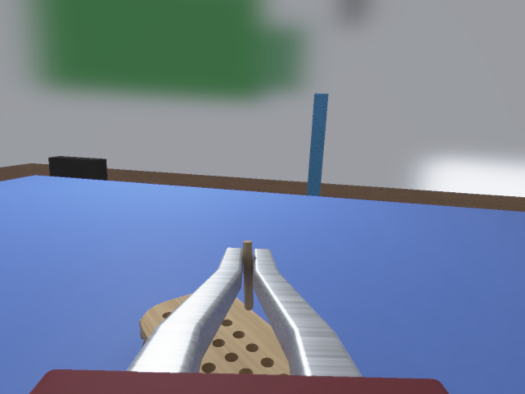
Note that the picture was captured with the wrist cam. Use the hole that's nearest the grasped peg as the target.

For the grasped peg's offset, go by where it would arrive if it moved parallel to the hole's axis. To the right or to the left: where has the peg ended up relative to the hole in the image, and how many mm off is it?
To the left, 2.2 mm

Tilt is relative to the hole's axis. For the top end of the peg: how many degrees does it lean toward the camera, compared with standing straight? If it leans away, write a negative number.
-8°

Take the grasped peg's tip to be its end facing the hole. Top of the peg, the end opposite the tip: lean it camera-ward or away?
Camera-ward

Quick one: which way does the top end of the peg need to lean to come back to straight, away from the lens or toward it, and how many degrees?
Toward the lens, 8°

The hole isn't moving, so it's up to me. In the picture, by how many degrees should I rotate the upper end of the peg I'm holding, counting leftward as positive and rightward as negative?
-4°
